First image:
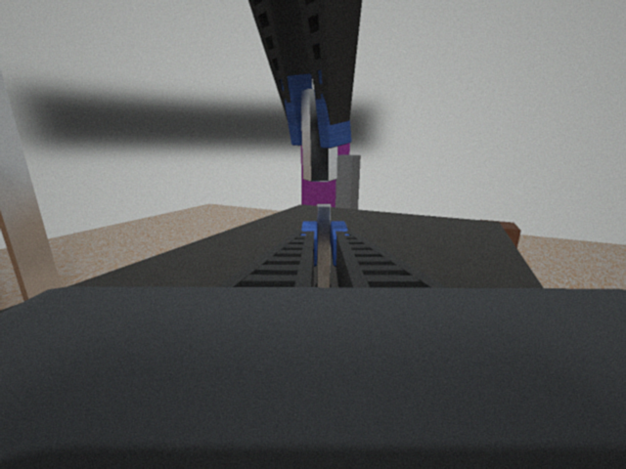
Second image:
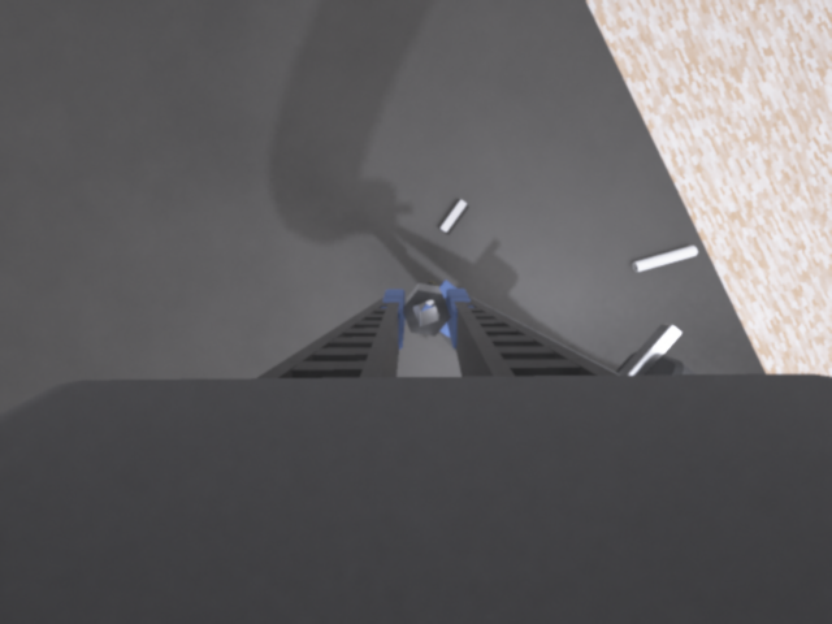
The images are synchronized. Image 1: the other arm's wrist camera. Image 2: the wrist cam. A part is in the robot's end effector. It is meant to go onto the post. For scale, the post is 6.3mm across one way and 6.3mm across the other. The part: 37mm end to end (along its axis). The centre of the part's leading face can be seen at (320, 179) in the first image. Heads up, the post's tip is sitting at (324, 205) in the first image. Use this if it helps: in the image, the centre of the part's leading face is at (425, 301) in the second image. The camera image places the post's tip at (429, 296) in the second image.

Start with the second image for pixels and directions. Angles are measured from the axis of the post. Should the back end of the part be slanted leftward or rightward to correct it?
It should be slanted leftward.
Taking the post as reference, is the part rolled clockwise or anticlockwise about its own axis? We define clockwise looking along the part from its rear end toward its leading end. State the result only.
Clockwise
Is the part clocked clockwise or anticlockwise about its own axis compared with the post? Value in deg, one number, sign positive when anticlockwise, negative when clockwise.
-31
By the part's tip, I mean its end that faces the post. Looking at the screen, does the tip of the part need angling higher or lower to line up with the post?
Lower
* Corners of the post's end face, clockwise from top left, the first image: (317, 204), (330, 204), (330, 206), (317, 206)
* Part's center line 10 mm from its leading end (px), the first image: (319, 156)
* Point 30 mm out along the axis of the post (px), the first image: (324, 138)
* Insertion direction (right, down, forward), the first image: [0.00, 0.95, 0.30]
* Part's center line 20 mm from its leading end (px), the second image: (426, 307)
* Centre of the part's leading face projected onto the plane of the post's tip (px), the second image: (426, 299)
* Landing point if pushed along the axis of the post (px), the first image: (319, 205)
